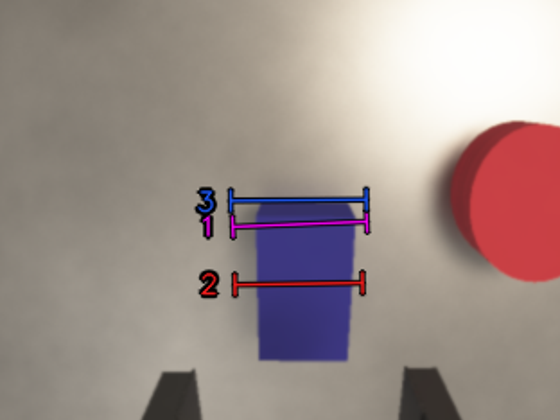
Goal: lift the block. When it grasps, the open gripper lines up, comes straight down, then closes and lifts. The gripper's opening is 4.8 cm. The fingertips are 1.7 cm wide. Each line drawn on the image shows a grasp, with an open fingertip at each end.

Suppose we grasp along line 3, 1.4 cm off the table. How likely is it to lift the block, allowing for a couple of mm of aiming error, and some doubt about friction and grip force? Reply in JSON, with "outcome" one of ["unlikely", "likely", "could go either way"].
{"outcome": "likely"}
